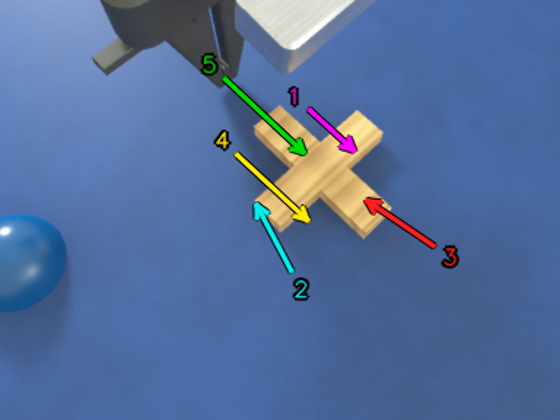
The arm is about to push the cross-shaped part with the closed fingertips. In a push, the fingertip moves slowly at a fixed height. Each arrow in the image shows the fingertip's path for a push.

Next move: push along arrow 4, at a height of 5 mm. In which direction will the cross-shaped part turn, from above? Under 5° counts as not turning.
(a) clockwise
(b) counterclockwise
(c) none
b
